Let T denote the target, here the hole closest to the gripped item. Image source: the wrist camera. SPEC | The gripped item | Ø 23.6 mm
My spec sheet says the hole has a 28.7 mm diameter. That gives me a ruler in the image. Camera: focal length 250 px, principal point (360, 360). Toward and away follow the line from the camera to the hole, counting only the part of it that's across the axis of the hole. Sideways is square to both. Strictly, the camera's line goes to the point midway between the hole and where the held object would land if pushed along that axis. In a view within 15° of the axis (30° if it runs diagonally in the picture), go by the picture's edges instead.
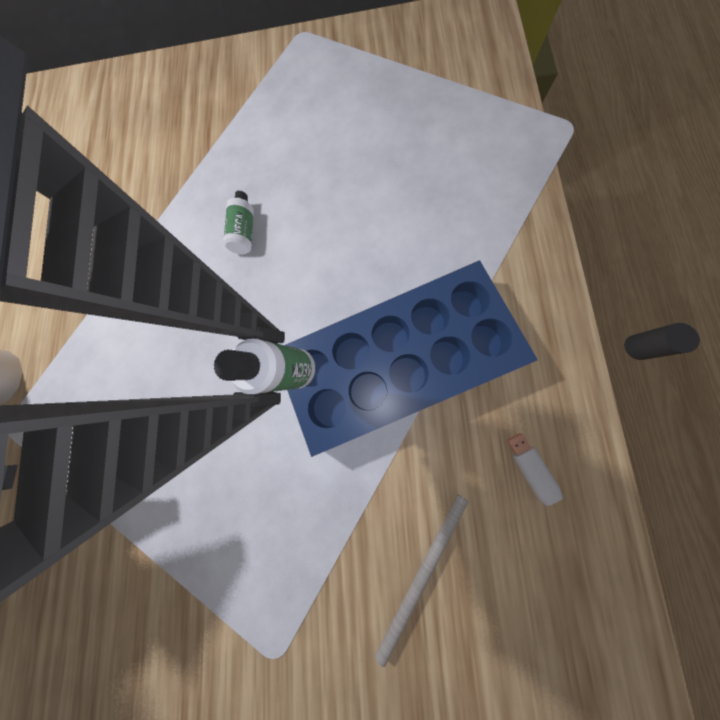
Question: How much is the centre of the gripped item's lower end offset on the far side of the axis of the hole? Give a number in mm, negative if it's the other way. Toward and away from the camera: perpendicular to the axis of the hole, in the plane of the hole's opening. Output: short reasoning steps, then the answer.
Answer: Leading end at (297, 368), hole at (311, 367)
Gap along the axis ≈ 41.0 mm
Pushed straight in, it lands at (315, 376)
Its miss has a component of 7.8 px towards the camera
Scale that way ≈ 1.27 px/mm
Offset = 7.8 / 1.27 = 6.1 mm
Final answer: -6.1

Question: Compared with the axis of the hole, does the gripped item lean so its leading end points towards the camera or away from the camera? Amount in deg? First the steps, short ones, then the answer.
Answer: Leading end at (297, 368)
50 mm back along its center line: (240, 365)
If it were straight, that would be at (256, 351)
The difference has a component of 8.4 px away from the camera
At about 2.33 px/mm, that's 8.4 / 2.33 = 3.6 mm
Its back end leans asin(3.6 / 50) = 4° that way, so its leading end points towards the camera
Final answer: Towards, 4°

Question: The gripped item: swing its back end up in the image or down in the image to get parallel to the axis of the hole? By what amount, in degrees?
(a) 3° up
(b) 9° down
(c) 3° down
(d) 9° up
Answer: d

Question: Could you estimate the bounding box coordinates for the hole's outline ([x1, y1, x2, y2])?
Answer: [292, 349, 329, 386]

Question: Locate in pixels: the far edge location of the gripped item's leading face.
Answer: (284, 362)

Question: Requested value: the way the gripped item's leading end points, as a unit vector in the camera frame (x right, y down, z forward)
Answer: [0.22, 0.06, 0.97]

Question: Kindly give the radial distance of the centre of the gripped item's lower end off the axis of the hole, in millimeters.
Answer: 7.4 mm
